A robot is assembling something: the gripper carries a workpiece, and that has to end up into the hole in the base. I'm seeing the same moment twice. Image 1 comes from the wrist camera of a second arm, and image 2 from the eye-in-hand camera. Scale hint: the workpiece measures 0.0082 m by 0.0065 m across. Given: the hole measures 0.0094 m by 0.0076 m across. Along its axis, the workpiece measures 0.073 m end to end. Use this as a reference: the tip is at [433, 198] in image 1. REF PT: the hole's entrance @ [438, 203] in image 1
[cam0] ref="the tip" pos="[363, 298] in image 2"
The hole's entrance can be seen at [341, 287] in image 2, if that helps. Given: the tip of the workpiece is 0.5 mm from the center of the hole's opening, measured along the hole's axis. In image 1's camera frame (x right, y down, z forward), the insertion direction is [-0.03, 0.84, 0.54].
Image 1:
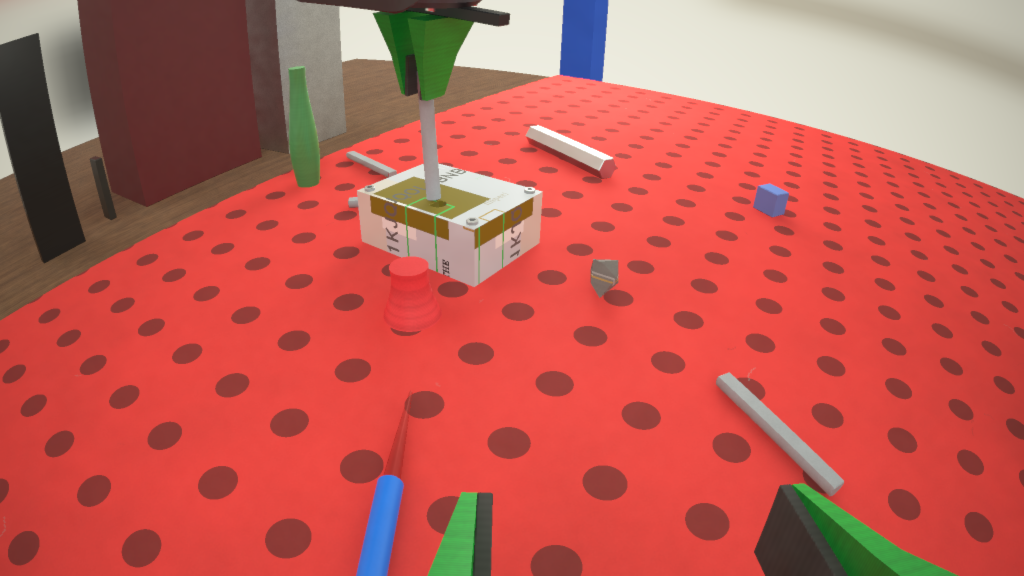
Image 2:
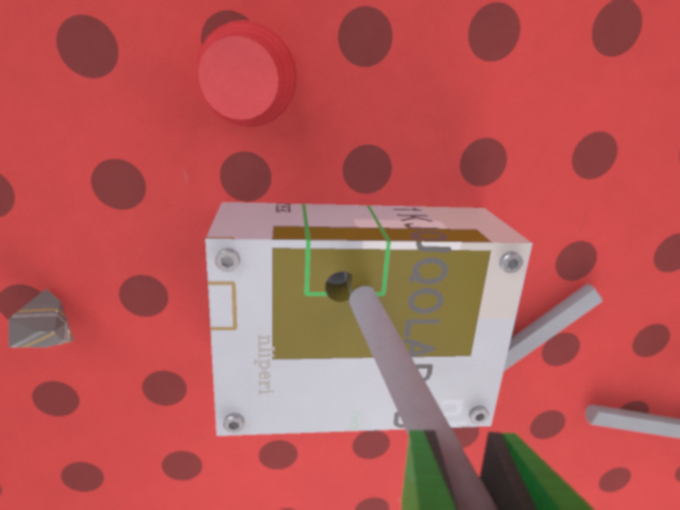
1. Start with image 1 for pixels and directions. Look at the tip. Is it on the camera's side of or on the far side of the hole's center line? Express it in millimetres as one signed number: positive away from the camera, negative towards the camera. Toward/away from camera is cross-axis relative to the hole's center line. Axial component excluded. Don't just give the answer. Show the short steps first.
Image 1: tip at [433, 198], hole at [438, 203]
Image 2: tip at [363, 298], hole at [341, 287]
Let g be the gap along the axis, d the offset away from image 1's camera, and s the offset to the right in image 1
s ≈ -2.4 mm
In image 1 it looks 3.1 mm out along the axis: 0.92 g + 0.39 d = 3.1
In image 2 it looks 4.6 mm out along the axis: 0.46 g + 0.8 d + 0.39 s = 4.6
Solving: g = 0.6 mm, d = 6.6 mm
So: 6.6

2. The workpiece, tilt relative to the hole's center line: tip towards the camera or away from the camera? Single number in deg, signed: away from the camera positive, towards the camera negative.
-6
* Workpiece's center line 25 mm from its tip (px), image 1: [430, 155]
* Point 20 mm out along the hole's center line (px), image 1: [437, 169]
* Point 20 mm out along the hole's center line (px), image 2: [351, 324]
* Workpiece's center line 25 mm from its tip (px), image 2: [390, 351]
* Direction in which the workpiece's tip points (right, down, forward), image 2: [-0.21, -0.41, 0.89]
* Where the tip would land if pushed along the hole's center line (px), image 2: [363, 297]
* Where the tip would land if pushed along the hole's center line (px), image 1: [433, 199]
